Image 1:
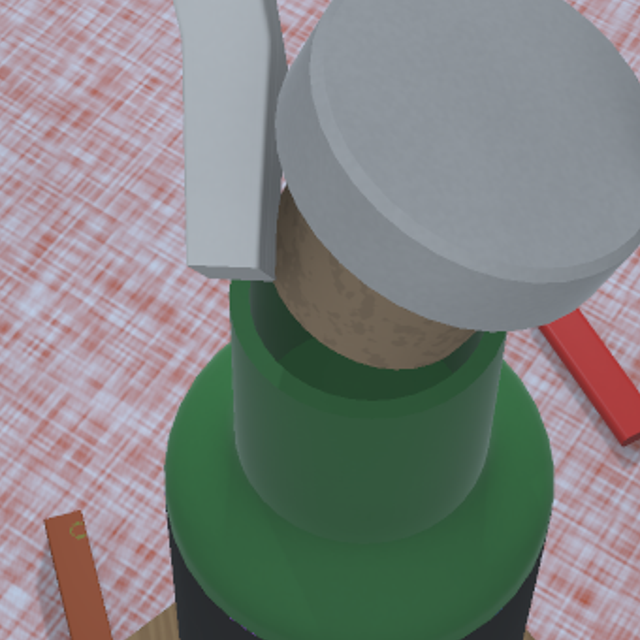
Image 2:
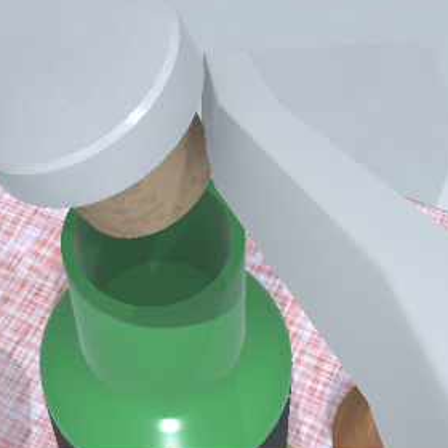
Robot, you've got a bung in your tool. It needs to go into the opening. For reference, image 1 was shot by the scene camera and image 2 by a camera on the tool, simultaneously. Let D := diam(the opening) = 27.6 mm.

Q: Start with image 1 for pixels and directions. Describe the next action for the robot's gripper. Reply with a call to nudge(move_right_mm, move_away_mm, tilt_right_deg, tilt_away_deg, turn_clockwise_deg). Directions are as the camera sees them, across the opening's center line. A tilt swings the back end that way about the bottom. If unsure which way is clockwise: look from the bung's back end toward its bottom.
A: nudge(-0.4, 4.4, -21, 0, 0)
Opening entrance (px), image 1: [369, 294]
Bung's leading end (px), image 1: [374, 265]
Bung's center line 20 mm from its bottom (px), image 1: [451, 165]
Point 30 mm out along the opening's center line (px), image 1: [379, 136]
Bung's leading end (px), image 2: [143, 171]
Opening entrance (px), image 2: [152, 236]
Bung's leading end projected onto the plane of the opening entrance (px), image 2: [148, 215]
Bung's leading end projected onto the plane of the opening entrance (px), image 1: [371, 327]

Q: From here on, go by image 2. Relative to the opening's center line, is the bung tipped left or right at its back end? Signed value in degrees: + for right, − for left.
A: -21

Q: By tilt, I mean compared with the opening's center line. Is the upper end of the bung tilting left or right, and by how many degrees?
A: Left, 21 degrees
